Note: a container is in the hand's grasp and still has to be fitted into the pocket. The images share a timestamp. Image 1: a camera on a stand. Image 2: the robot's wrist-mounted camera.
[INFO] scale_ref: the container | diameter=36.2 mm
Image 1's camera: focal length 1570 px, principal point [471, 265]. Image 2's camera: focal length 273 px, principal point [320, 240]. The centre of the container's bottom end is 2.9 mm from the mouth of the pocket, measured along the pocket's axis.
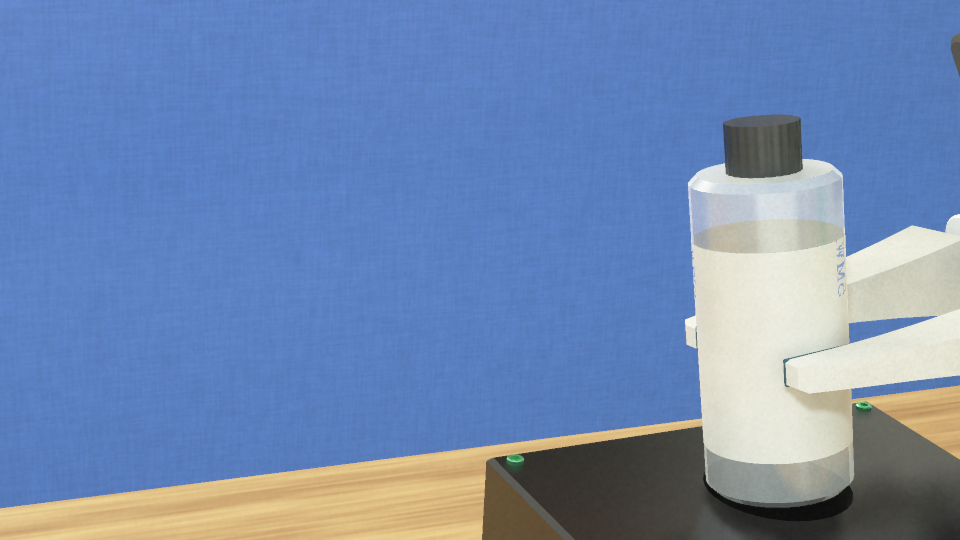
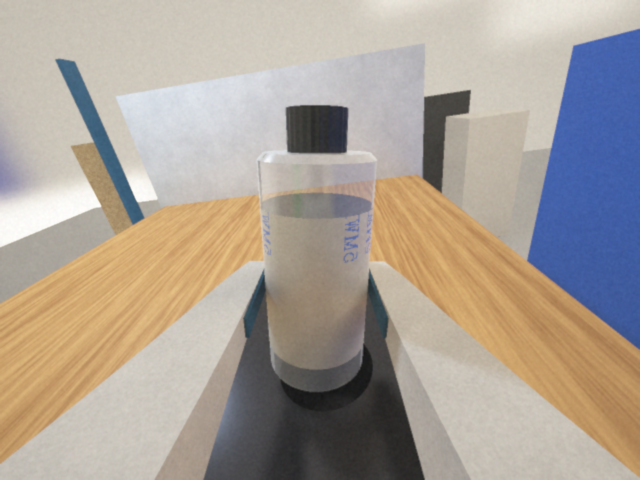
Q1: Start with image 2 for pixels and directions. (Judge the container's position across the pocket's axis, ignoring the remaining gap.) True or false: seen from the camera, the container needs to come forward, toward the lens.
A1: True
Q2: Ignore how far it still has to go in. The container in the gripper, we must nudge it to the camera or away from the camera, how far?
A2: To the camera, 2.5 mm.
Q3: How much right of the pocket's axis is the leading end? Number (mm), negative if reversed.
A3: -3.0
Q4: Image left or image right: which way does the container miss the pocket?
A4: Image left
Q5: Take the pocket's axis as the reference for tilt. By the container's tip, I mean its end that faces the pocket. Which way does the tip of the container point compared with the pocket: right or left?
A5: Left
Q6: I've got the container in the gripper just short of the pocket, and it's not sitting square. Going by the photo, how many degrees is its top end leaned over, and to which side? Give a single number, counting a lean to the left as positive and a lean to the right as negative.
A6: -9°
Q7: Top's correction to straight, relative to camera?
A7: 4° toward the camera.
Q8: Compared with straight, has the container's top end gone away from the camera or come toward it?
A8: Away
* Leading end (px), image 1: [779, 482]
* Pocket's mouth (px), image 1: [777, 485]
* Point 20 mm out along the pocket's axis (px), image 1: [786, 413]
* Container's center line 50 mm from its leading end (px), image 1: [769, 288]
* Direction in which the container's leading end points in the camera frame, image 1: [0.09, 0.97, 0.23]
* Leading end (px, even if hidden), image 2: [316, 356]
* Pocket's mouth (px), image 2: [325, 364]
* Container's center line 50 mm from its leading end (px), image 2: [316, 240]
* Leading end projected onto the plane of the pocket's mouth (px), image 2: [317, 361]
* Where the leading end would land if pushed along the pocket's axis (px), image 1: [778, 492]
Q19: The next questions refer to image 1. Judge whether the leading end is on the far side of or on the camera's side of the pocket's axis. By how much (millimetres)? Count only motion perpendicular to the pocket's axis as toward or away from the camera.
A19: Camera's side, 3.9 mm
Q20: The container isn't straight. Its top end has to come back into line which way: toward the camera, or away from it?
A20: toward
